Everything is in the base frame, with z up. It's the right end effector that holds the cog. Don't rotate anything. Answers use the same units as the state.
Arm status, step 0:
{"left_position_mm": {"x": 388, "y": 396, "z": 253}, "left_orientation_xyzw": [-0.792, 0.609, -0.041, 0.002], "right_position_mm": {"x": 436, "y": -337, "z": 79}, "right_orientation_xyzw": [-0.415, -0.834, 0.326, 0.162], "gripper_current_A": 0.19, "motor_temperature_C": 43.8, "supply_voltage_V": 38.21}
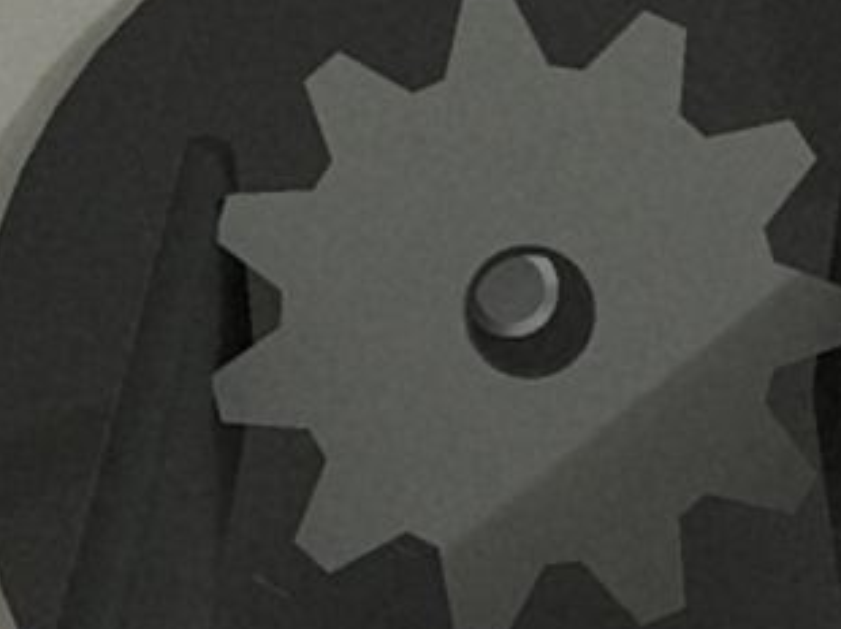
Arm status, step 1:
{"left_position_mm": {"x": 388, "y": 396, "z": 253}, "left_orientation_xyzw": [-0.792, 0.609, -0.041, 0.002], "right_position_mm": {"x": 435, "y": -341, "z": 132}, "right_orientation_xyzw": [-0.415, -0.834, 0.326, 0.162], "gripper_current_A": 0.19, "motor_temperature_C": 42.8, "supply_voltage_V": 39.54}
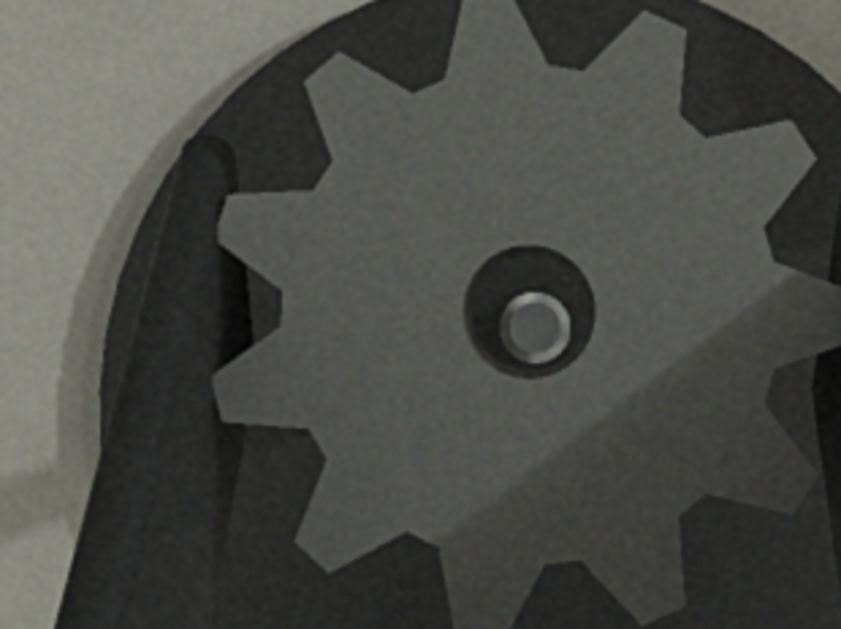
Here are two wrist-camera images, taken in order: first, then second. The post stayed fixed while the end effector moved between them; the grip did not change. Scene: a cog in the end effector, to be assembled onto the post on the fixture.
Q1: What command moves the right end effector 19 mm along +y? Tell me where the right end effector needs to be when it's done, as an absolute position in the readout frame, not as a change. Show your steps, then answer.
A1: Now at {"x": 435, "y": -341, "z": 132}
Move by {"x": 0, "y": 19, "z": 0}
x: 435 + 0 = 435
y: -341 + 19 = -322
z: 132 + 0 = 132
Answer: {"x": 435, "y": -322, "z": 132}

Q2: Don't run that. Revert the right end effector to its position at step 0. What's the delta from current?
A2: {"x": 1, "y": 4, "z": -53}
